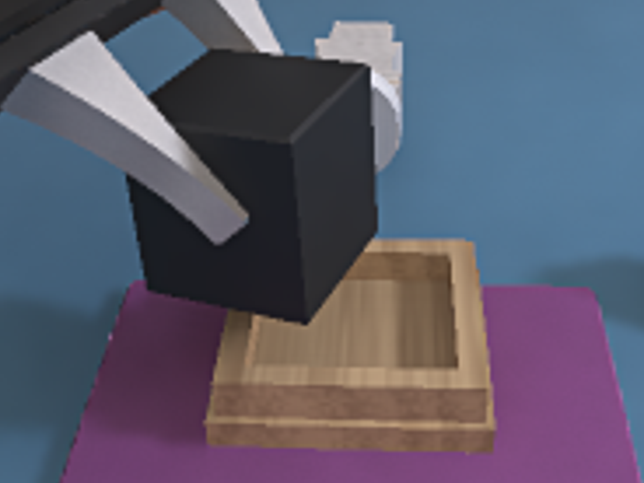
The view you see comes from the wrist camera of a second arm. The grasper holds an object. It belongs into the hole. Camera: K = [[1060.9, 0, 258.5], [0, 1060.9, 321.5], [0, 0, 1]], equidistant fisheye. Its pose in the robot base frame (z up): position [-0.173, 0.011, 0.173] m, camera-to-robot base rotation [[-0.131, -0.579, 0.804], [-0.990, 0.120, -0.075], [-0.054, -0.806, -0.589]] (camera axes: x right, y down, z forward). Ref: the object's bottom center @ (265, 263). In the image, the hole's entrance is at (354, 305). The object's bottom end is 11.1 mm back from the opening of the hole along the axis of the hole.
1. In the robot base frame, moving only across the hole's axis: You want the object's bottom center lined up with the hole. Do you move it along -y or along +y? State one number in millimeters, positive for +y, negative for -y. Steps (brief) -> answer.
Move right ≈ 19.5 mm, along [-0.15, -0.99, 0.00]
Move farther from the camera ≈ -1.3 mm, along [0.99, -0.15, 0.00]
y: 19.5 × -0.99 + -1.3 × -0.15 = -19.1 mm
So: -19.1
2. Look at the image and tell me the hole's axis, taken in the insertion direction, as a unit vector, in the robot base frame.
[0.00, 0.00, -1.00]
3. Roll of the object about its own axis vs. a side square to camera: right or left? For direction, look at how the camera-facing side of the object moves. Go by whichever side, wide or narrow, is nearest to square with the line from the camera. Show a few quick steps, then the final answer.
Across its bottom, its midline runs from (194, 249) to (341, 278)
Square to the camera, that would run from (183, 272) to (347, 254)
So it's rolled about 30° left
So: left
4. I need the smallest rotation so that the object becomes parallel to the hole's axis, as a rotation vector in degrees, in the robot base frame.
[2, -1, 0]
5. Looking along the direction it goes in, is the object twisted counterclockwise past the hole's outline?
No.
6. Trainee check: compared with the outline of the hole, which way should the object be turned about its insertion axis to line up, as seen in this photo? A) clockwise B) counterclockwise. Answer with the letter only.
B
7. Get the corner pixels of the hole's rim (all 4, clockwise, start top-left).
(265, 250), (450, 253), (458, 369), (244, 365)
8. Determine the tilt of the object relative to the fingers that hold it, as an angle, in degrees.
42°
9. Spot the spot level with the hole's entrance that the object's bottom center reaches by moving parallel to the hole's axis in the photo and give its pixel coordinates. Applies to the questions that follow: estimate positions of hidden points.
(268, 304)
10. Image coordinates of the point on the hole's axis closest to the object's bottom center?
(354, 263)
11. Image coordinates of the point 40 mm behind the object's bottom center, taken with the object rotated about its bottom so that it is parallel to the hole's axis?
(255, 96)
